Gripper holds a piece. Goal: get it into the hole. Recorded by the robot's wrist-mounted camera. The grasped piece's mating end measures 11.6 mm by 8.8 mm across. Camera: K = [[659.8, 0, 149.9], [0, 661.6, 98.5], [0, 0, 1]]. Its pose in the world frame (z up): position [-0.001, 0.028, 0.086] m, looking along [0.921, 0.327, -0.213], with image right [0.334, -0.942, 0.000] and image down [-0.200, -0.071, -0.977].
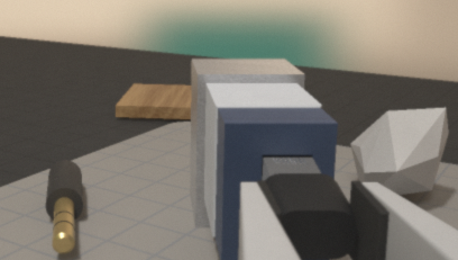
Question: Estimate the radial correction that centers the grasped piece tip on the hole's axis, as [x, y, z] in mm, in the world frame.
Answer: [0.0, -0.1, 0.1]

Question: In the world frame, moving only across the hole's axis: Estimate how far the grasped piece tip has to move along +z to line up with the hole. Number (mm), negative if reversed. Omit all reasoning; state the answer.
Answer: 0

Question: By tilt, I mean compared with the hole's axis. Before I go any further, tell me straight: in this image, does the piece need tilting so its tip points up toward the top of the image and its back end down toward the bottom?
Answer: No

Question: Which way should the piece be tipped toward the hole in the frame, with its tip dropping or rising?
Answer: dropping

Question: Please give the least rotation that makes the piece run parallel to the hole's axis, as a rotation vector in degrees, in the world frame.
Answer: [-1, 4, 2]

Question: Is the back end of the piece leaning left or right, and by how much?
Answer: Left, 2°

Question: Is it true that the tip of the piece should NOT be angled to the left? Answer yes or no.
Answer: no

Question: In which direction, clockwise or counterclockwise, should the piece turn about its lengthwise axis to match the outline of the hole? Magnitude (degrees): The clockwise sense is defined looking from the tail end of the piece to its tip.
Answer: 0°

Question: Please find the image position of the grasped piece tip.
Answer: (286, 170)

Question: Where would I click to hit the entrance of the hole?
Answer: (286, 169)

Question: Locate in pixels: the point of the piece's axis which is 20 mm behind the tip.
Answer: (303, 207)

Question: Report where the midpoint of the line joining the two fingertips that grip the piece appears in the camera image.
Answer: (306, 216)

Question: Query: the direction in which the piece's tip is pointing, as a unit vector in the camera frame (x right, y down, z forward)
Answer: [0.03, -0.29, 0.96]

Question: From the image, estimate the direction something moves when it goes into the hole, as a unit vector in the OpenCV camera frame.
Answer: [0.00, -0.21, 0.98]

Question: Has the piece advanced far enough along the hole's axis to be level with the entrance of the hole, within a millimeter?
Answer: yes

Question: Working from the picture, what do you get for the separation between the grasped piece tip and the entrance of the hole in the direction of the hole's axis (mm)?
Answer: 1

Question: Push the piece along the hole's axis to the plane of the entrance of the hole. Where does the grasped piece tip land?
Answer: (286, 169)
